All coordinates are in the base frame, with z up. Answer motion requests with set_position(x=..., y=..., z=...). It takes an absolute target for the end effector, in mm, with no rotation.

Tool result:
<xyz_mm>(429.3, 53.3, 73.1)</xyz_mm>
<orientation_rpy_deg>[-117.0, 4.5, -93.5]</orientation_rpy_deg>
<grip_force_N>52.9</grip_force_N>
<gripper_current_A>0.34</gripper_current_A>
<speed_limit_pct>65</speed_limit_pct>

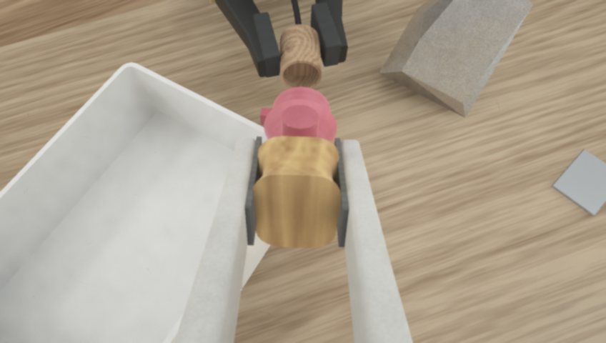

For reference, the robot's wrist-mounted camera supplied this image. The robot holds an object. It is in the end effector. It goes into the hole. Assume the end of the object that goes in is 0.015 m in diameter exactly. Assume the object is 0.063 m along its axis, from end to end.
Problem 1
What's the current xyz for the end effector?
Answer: (429.3, 53.3, 73.1)
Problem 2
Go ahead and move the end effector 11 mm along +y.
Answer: set_position(x=429.3, y=64.3, z=73.1)
